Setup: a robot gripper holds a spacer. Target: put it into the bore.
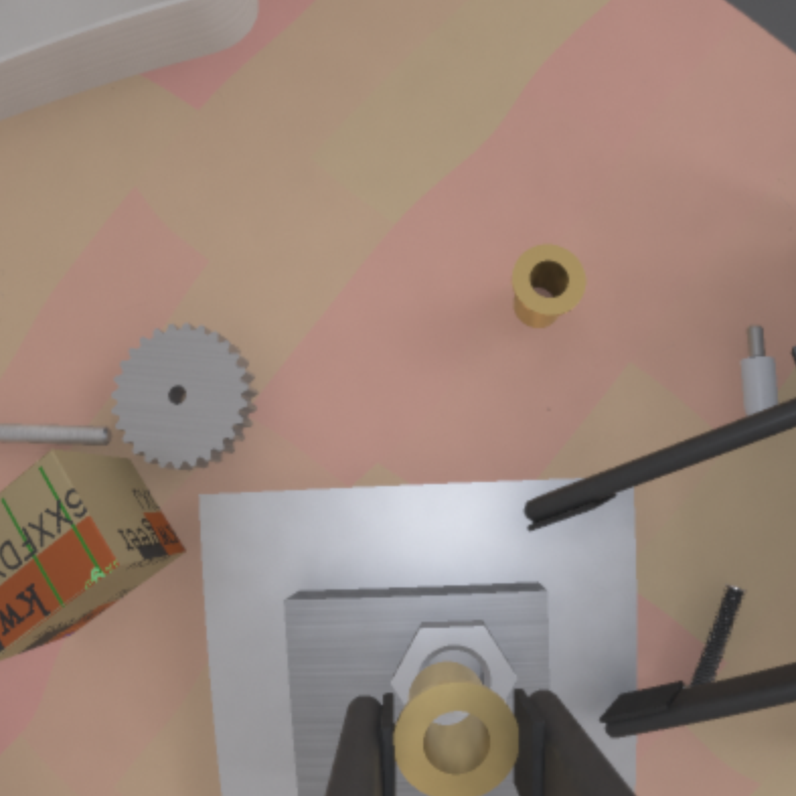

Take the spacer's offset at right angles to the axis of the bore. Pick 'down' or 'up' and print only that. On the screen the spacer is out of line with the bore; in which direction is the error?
up
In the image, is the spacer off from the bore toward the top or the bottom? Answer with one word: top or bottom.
top
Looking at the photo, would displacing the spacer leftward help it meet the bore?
No
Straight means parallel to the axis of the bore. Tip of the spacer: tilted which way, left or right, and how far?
3° to the left
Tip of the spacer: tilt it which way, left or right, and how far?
3° to the right
